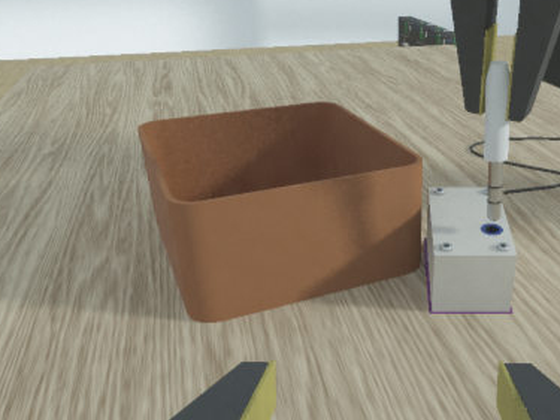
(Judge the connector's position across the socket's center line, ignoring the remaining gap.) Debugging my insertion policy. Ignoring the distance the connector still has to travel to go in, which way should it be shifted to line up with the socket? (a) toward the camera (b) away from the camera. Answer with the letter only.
b
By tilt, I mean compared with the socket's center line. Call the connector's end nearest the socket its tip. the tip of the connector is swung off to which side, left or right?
right
